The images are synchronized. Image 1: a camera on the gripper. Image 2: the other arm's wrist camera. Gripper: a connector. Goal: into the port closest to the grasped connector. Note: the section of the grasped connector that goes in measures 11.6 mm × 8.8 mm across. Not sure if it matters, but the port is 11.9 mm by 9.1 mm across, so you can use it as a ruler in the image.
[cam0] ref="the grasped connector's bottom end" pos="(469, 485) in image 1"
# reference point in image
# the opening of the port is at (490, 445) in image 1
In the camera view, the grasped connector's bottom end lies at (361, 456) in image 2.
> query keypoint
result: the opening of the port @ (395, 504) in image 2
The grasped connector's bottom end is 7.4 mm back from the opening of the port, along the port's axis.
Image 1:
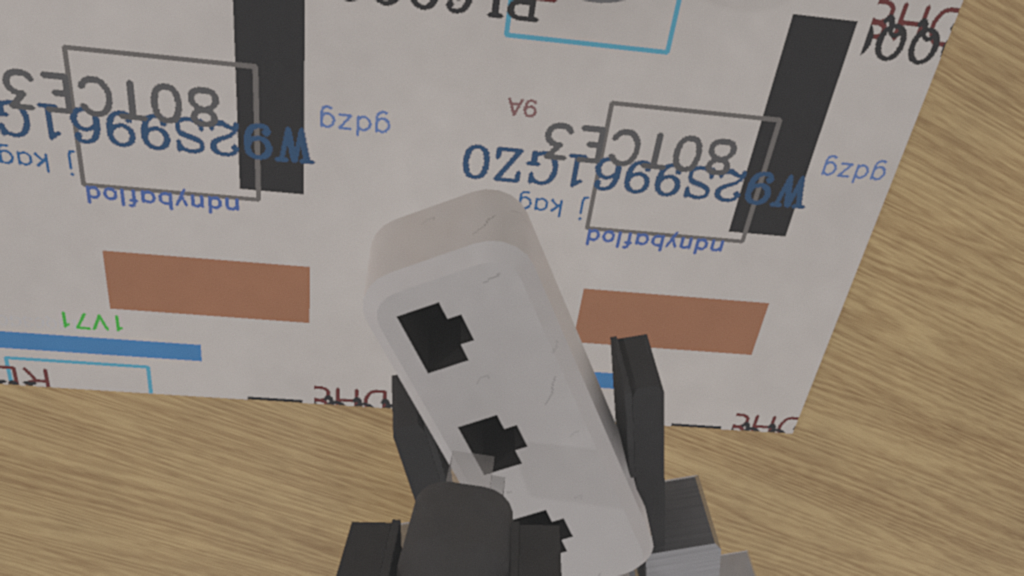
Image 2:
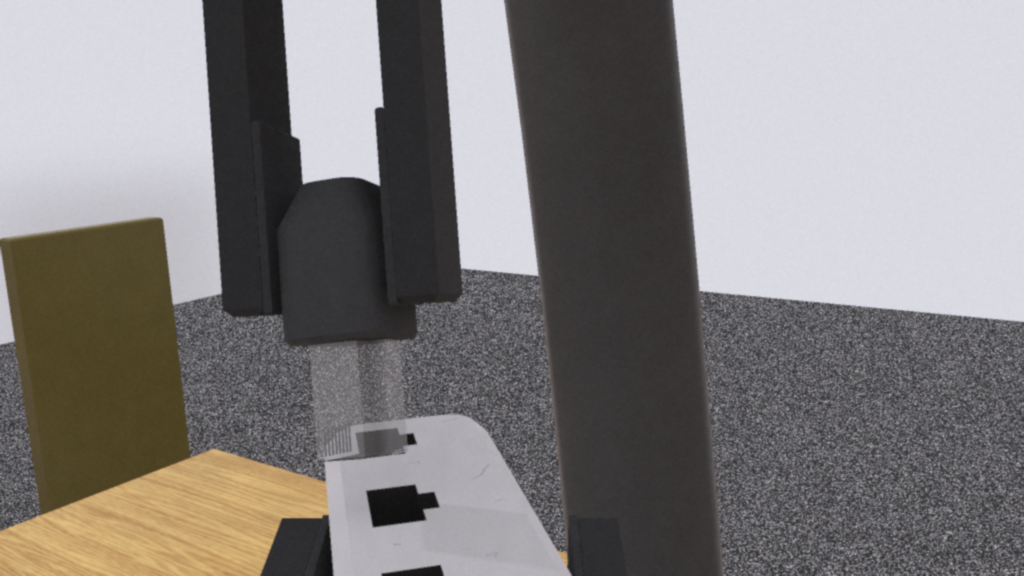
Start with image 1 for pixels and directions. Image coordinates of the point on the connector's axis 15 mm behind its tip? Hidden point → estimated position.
(460, 536)
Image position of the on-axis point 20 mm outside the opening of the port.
(494, 540)
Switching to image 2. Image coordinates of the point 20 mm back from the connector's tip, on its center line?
(350, 304)
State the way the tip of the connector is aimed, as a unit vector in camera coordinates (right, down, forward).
[0.09, 0.99, -0.10]
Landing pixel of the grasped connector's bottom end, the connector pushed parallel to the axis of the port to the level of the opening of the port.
(365, 508)
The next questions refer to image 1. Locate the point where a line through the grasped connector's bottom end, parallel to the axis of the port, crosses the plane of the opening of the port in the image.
(468, 452)
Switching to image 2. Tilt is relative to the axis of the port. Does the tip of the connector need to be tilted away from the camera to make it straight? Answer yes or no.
yes
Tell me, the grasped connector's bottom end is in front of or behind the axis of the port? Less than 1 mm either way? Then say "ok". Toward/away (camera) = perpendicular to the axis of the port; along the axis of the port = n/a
ok
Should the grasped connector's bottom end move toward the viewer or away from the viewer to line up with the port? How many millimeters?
0 mm
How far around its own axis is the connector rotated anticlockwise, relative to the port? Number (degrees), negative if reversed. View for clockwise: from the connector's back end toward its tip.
-29
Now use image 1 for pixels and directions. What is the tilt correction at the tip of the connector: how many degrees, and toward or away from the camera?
17° toward the camera
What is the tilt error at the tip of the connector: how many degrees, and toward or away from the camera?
17° away from the camera
